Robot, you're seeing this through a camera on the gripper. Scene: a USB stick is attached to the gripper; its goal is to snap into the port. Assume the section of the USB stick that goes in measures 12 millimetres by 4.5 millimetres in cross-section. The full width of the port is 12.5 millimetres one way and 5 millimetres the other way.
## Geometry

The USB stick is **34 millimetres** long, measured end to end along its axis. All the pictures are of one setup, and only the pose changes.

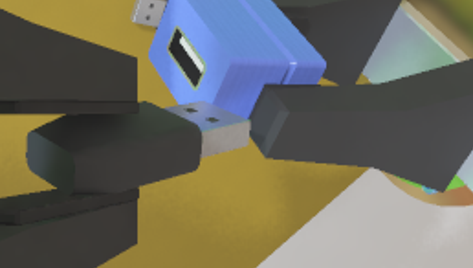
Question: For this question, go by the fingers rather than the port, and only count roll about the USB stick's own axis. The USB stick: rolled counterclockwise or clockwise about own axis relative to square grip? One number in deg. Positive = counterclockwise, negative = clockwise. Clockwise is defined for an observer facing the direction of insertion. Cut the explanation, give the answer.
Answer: -17
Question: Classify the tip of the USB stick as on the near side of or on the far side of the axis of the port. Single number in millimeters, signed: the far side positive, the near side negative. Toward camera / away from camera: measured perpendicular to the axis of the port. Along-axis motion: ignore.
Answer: -14.9
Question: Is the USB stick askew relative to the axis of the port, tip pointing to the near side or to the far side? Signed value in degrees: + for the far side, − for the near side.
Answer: 8
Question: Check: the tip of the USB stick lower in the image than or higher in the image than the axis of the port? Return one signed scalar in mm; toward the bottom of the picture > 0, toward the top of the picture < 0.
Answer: 11.4
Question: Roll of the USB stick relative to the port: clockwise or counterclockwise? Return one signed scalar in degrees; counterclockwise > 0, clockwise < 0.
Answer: 21
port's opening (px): (186, 57)
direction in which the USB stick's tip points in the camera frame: [0.69, -0.13, 0.71]

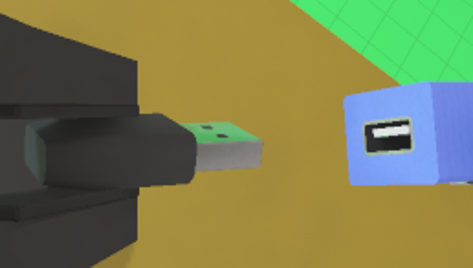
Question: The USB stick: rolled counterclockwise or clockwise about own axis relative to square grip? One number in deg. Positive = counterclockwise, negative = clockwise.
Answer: -14
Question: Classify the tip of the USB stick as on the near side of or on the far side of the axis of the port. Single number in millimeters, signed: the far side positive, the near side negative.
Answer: 4.1
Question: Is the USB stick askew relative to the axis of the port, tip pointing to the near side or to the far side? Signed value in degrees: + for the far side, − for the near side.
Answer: 0
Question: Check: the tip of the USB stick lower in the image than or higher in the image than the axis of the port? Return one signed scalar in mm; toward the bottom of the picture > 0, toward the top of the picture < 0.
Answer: 0.2
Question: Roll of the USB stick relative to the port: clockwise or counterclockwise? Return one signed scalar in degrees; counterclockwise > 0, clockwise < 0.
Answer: -19
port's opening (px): (387, 136)
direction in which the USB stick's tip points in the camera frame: [0.87, 0.00, 0.50]
